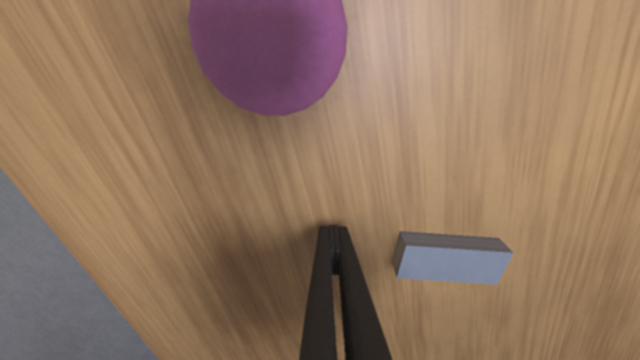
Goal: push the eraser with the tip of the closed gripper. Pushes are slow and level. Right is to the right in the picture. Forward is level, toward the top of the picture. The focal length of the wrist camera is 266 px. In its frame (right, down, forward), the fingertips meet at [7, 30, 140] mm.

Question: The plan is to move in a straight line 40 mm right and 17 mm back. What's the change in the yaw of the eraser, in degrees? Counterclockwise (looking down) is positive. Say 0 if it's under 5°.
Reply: 6

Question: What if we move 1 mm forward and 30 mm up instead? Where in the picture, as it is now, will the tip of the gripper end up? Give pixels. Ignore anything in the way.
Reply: [335, 280]
